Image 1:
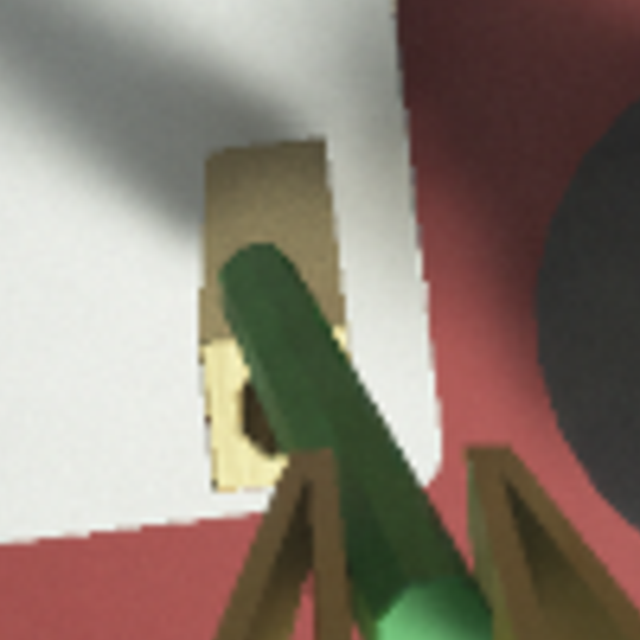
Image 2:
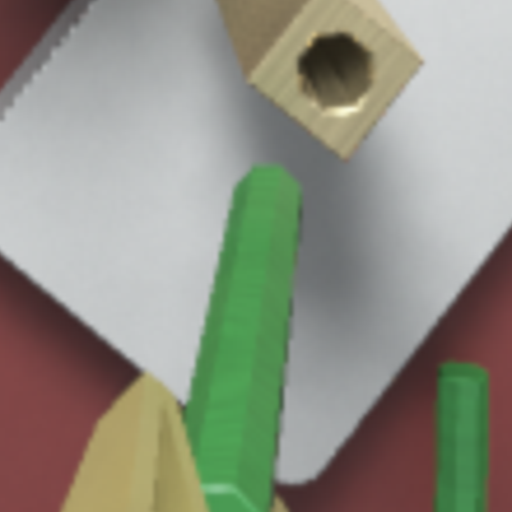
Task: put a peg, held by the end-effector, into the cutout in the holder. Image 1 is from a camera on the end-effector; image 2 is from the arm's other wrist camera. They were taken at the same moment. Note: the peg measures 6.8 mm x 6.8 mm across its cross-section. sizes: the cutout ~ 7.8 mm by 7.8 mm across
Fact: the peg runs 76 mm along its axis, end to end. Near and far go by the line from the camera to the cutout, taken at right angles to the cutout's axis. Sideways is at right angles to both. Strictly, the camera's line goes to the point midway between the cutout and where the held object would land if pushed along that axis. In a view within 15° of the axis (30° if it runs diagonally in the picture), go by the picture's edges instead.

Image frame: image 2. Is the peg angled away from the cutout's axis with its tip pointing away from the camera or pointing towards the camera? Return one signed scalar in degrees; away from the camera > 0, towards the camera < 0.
+5
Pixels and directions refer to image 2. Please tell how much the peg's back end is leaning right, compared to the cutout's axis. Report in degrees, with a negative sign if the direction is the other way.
-7
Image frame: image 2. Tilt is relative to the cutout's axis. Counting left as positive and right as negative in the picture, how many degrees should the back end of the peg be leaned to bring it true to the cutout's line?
-7°
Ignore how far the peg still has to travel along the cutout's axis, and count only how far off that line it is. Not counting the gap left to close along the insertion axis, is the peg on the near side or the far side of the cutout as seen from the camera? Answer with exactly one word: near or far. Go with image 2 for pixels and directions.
far
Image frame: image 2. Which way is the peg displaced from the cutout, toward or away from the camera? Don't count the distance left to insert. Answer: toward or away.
away
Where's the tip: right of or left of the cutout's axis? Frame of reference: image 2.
left
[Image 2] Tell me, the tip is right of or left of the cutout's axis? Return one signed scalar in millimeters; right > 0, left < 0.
-11.7
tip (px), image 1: (257, 284)
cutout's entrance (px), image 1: (280, 409)
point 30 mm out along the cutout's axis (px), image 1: (286, 570)
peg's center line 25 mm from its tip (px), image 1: (299, 369)
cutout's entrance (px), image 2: (336, 72)
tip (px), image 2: (268, 199)
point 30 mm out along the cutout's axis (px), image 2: (382, 155)
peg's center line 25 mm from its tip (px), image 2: (255, 279)
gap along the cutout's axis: 7.0 mm
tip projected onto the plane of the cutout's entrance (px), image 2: (261, 178)
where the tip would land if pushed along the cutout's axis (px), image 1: (257, 256)
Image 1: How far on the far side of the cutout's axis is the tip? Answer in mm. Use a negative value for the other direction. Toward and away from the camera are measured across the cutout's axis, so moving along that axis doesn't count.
-13.4
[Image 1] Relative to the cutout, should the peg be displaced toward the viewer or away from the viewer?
Away from the viewer
